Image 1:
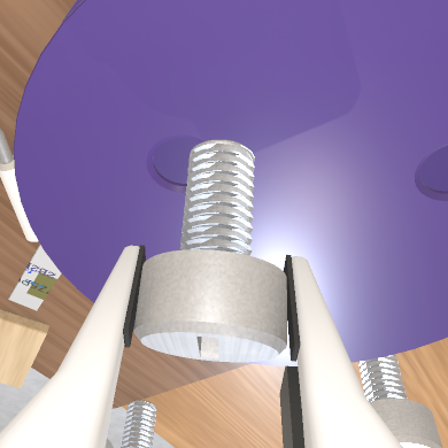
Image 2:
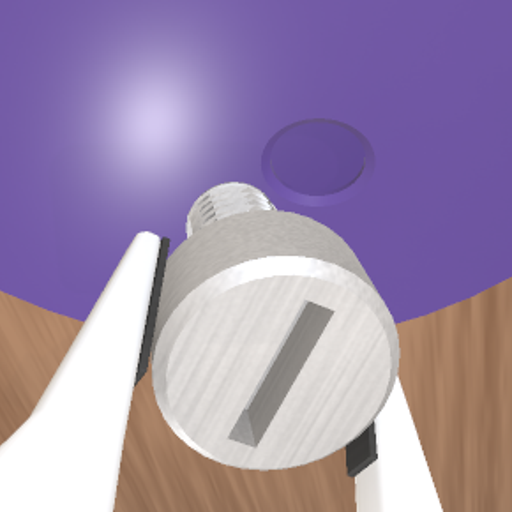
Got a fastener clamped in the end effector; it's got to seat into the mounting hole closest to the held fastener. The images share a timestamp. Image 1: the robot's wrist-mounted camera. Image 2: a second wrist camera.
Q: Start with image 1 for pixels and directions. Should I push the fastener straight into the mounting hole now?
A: Not yet. Tilt the fastener's tail end 21.9° toward the viewer, pivoting on its tip. Shift the fastener 12.1 mm to the left and 15.1 mm away from the viewer. Then push it straight in.
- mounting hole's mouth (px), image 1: (182, 165)
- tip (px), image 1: (221, 155)
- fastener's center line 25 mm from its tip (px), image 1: (216, 233)
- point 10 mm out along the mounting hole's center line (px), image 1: (180, 184)
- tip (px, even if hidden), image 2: (231, 222)
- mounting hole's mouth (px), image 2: (317, 164)
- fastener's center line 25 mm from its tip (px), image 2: (248, 277)
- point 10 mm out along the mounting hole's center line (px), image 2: (318, 194)
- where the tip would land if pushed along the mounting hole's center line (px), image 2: (235, 184)
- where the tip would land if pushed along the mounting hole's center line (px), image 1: (222, 131)
